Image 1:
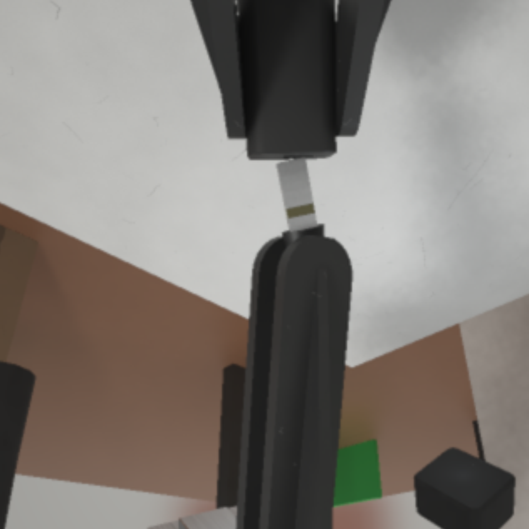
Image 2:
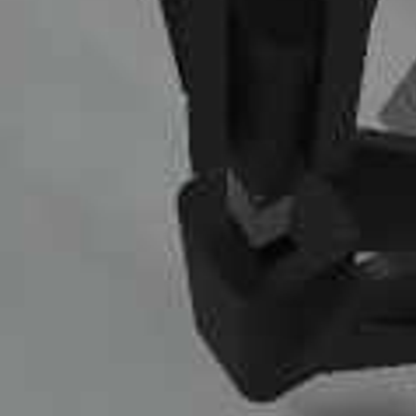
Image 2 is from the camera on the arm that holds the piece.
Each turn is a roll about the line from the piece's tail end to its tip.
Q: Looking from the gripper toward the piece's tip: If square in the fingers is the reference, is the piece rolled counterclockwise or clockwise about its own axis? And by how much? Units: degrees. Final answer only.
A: 28° counterclockwise
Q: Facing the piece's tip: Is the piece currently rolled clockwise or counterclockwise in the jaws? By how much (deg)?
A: 28° clockwise
